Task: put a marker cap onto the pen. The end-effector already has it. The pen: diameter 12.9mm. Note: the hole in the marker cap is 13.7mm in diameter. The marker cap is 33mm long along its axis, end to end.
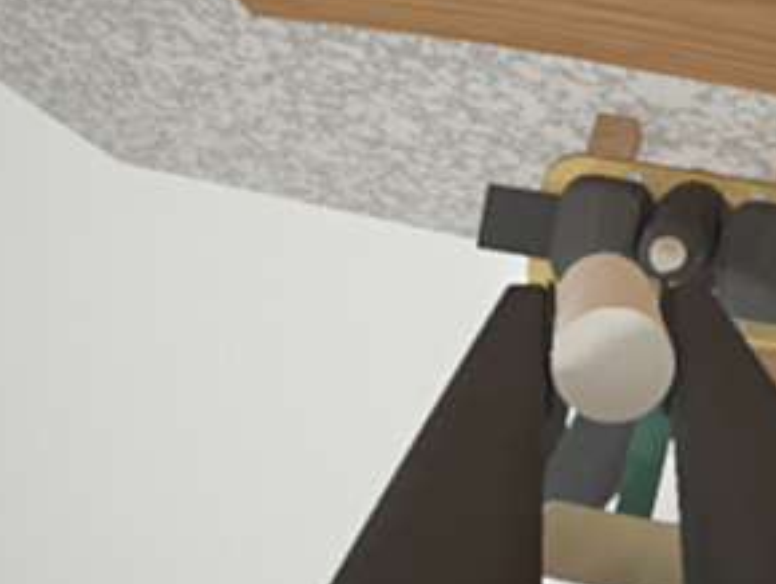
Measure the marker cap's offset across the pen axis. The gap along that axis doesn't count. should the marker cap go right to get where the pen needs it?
yes

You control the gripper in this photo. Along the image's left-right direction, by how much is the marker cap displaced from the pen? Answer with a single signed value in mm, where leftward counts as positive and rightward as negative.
+6.4 mm

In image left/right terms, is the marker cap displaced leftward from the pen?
Yes

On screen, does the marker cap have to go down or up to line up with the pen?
Up

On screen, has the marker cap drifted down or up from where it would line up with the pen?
Down

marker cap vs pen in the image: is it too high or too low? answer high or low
low

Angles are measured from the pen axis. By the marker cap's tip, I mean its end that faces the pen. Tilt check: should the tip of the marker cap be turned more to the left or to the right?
right

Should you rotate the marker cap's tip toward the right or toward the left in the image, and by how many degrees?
Toward the right, 16°

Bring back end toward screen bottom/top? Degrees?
Toward screen bottom, 3°
